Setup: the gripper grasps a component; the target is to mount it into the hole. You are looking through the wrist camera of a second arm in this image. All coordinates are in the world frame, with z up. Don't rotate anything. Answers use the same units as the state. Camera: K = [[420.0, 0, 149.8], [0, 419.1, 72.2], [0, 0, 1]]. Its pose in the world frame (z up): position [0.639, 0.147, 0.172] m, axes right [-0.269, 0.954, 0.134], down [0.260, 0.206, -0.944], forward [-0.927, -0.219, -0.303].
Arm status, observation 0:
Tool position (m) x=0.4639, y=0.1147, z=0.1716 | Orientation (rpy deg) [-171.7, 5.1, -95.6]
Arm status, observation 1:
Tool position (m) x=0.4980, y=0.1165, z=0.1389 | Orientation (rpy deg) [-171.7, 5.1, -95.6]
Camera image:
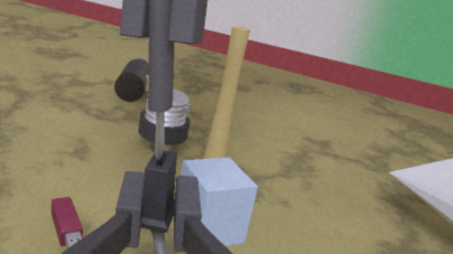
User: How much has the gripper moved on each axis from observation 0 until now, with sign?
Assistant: x=0.0341, y=0.0018, z=-0.0327
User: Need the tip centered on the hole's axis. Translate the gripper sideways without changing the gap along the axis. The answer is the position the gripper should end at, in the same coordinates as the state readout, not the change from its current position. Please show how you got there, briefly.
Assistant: Now at x=0.4980, y=0.1165, z=0.1389
Move by x=0.0012, y=0.0012, z=0.0001
x: 0.4980 + 0.0012 = 0.4992
y: 0.1165 + 0.0012 = 0.1177
z: 0.1389 + 0.0001 = 0.1390
Answer: x=0.4992, y=0.1177, z=0.1390
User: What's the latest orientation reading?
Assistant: [-171.7, 5.1, -95.6]
